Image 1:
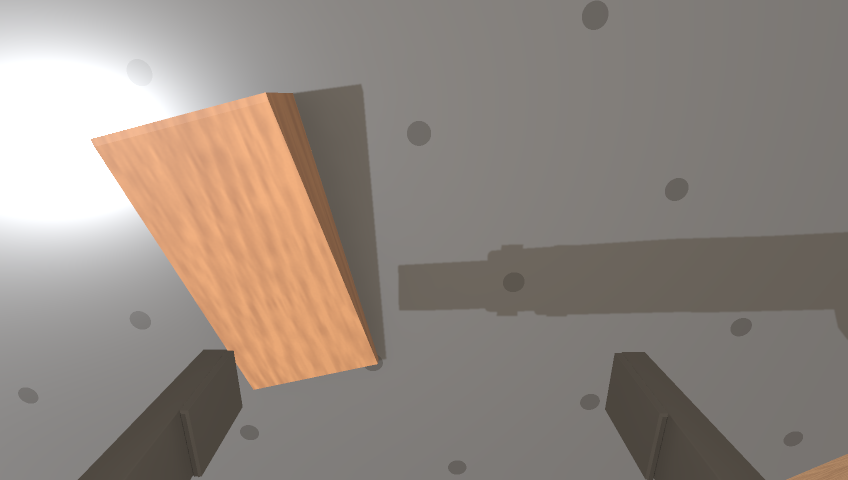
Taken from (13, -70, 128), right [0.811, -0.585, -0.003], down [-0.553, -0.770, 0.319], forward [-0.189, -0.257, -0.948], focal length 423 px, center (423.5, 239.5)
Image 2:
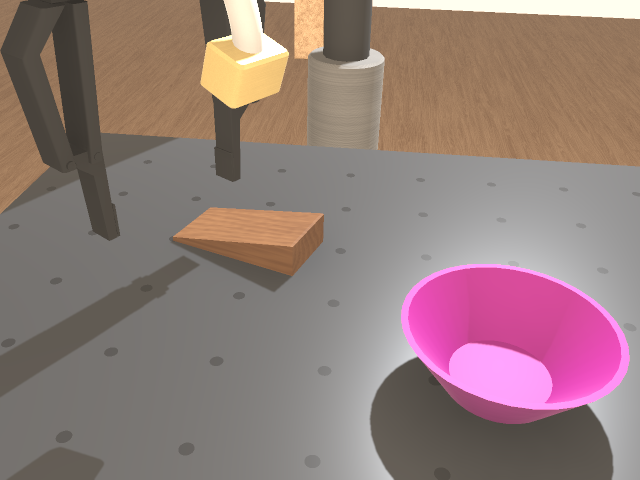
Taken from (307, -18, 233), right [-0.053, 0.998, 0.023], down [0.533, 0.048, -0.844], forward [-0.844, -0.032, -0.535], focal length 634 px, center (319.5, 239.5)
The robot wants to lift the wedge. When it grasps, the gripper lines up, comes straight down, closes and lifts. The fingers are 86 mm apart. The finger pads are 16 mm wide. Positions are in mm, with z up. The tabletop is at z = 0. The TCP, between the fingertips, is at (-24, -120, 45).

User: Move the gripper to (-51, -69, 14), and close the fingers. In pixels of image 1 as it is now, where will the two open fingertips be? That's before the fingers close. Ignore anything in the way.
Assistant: (91, 232) and (392, 234)

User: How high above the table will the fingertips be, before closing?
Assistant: 14 mm

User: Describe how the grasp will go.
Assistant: It slips out of the fingers as they lift.

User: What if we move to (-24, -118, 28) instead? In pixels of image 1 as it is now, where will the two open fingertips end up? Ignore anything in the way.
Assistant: (260, 333) and (579, 335)
